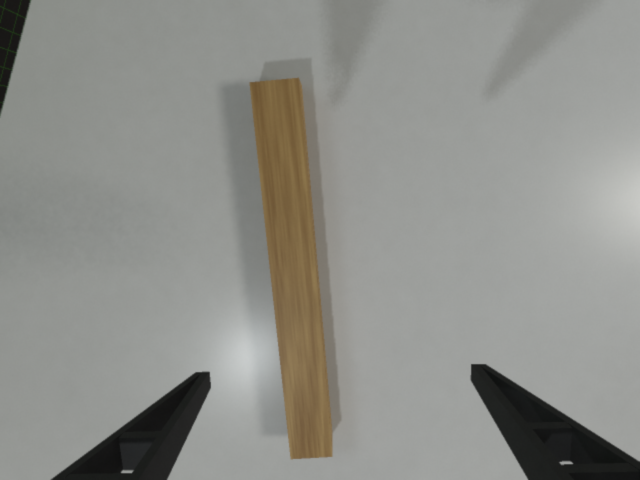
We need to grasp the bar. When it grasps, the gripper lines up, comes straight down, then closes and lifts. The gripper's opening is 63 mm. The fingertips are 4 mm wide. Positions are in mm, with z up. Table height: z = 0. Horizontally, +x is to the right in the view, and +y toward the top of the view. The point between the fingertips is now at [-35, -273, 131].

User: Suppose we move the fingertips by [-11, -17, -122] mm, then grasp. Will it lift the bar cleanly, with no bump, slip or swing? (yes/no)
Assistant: yes
